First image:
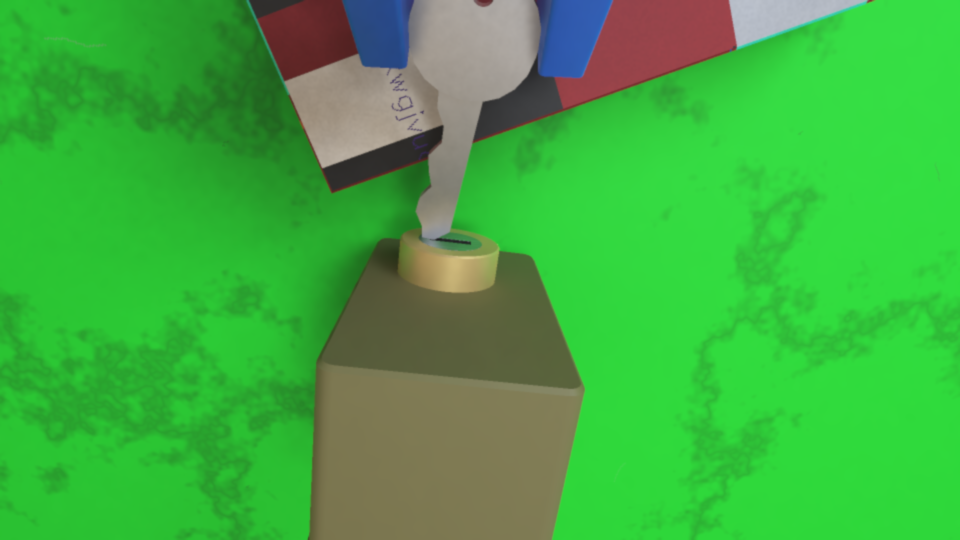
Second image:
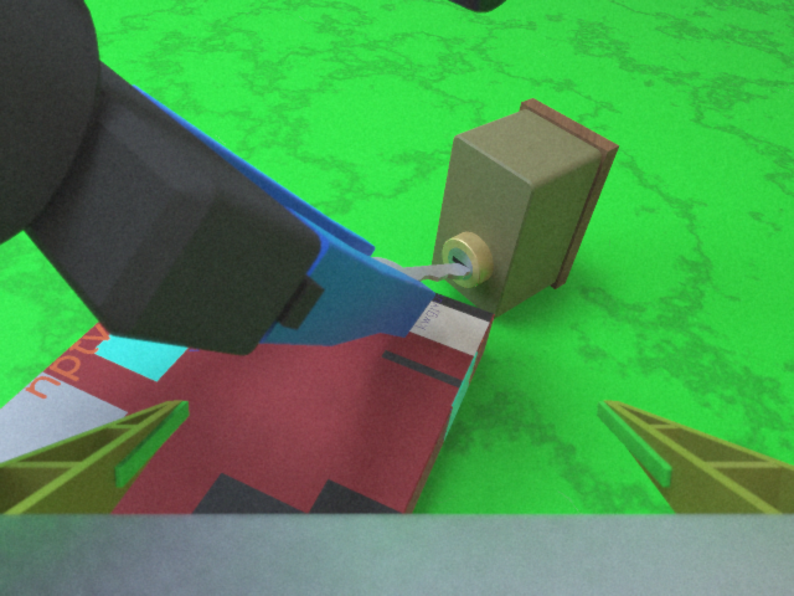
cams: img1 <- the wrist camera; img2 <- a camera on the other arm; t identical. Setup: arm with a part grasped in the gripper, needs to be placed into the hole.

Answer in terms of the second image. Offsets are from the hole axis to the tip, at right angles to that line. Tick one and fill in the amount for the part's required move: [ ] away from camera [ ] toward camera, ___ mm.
Away from camera, 3.2 mm
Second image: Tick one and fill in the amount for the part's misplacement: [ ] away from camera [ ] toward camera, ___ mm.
Toward camera, 3.2 mm
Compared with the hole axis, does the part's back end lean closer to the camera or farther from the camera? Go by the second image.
Closer
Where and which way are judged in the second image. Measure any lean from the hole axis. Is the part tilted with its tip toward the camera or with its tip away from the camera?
It's tilted 12° with its tip away from the camera.
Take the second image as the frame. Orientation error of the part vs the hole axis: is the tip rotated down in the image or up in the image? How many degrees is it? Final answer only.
16 degrees down
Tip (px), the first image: (428, 235)
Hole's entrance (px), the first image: (450, 240)
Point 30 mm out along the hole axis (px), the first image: (466, 108)
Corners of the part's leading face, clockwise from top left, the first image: (423, 232), (434, 234), (433, 239), (422, 237)
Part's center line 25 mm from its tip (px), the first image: (450, 138)
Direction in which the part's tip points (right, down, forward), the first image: [-0.24, 0.77, 0.59]
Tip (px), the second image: (467, 270)
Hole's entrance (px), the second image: (460, 263)
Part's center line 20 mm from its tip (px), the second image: (433, 274)
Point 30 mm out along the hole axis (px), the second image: (407, 291)
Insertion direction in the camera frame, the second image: [0.77, -0.40, 0.50]
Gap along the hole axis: 0.6 mm
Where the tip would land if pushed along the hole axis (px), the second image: (468, 270)
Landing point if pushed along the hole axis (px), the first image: (428, 238)
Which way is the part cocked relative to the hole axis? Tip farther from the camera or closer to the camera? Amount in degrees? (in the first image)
19 degrees farther
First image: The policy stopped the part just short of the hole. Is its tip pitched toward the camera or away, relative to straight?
Its tip is pitched away from the camera.
